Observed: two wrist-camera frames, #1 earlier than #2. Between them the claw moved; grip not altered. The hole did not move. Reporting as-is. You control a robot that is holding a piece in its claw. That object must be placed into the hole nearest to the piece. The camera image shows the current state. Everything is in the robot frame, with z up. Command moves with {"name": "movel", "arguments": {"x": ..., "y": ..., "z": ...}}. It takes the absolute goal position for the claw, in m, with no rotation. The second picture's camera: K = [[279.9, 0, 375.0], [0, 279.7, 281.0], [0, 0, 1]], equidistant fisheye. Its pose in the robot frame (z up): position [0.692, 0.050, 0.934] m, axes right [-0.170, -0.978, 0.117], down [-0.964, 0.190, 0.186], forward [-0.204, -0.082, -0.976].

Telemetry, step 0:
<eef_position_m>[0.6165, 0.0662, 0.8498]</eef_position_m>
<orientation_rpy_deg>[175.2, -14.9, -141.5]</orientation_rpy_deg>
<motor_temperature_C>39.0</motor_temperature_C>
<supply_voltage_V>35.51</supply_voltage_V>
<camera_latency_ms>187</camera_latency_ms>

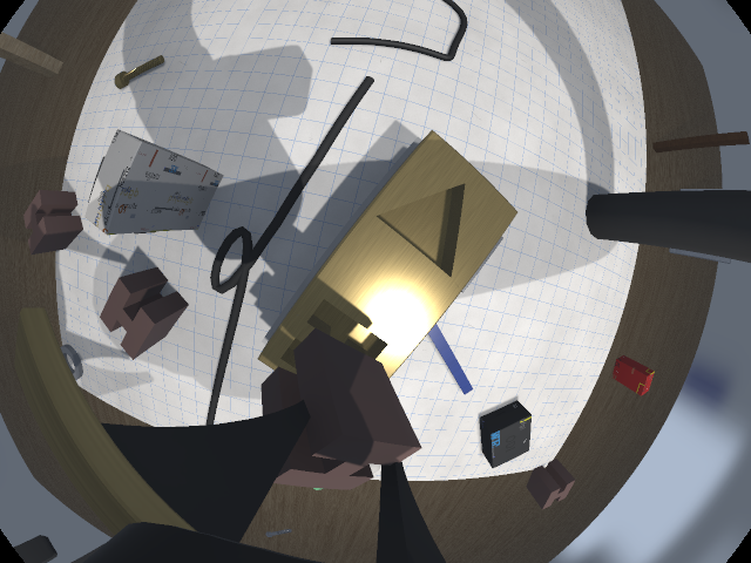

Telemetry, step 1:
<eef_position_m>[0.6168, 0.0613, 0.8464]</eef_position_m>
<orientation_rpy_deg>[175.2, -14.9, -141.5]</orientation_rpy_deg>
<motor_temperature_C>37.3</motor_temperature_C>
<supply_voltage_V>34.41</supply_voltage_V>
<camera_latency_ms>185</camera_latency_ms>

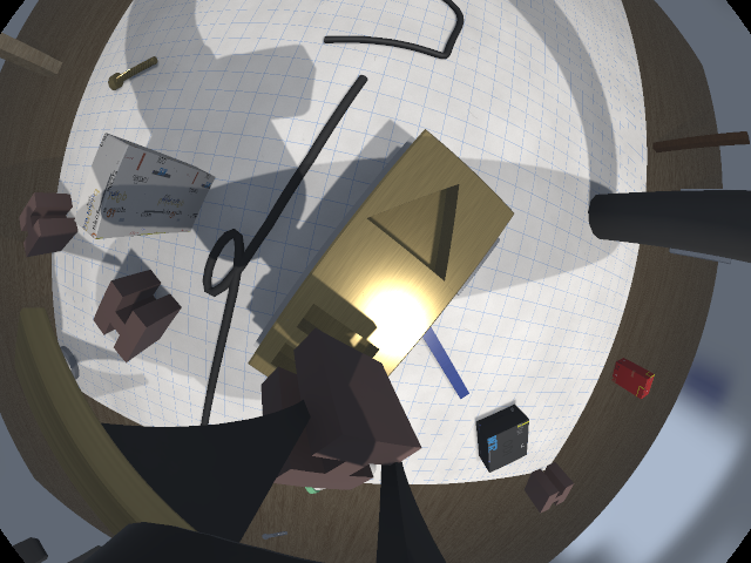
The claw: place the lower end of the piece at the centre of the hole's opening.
{"name": "movel", "arguments": {"x": 0.6168, "y": 0.0613, "z": 0.8288}}
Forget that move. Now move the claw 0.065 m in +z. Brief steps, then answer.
Now at [0.6168, 0.0613, 0.8464]
Move by [0.0000, 0.0000, 0.0650]
x: 0.6168 + 0.0000 = 0.6168
y: 0.0613 + 0.0000 = 0.0613
z: 0.8464 + 0.0650 = 0.9114
Answer: {"name": "movel", "arguments": {"x": 0.6168, "y": 0.0613, "z": 0.9114}}
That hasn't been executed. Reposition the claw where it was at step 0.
{"name": "movel", "arguments": {"x": 0.6165, "y": 0.0662, "z": 0.8498}}
